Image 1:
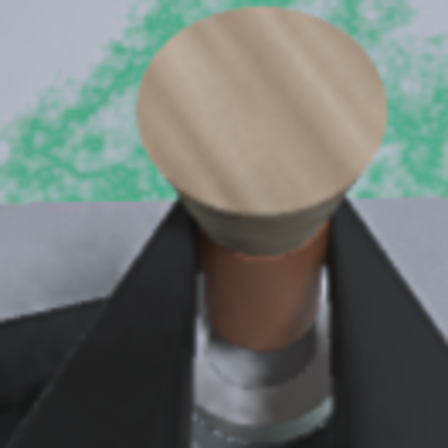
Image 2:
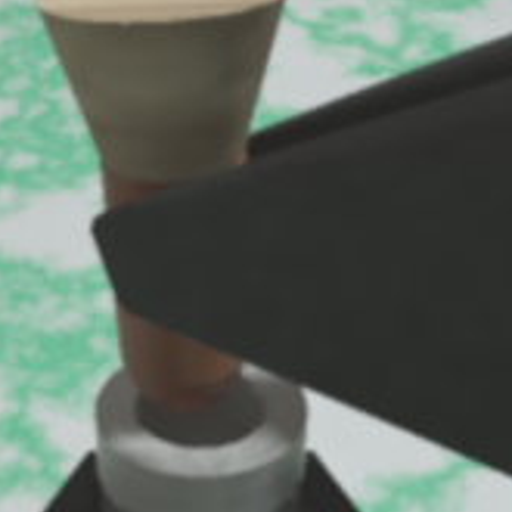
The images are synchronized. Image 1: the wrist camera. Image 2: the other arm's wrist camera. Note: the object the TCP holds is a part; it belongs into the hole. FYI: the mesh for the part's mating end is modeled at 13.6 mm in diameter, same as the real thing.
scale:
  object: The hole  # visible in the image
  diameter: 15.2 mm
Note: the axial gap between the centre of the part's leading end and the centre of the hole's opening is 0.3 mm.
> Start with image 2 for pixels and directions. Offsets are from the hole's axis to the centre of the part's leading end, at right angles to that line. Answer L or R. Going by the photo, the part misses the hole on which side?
L
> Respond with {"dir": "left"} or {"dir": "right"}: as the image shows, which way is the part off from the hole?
{"dir": "left"}
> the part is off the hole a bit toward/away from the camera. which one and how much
away, 1 mm
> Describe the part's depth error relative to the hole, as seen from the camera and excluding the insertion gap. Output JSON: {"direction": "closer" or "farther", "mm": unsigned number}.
{"direction": "farther", "mm": 1}
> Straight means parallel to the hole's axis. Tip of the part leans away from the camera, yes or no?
No
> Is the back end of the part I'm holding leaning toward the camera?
No.
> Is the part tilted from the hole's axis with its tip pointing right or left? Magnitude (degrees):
right, 3°
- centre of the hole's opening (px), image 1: (260, 334)
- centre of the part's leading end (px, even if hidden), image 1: (262, 318)
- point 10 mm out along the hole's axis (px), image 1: (261, 305)
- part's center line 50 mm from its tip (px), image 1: (261, 106)
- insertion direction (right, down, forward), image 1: [0.01, 0.47, 0.88]
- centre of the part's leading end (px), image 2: (187, 396)
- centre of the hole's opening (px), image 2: (201, 406)
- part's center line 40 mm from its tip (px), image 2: (167, 82)
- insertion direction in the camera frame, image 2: [0.00, 0.77, 0.63]
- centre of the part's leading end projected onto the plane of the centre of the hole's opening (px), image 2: (187, 399)
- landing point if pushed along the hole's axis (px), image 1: (262, 319)
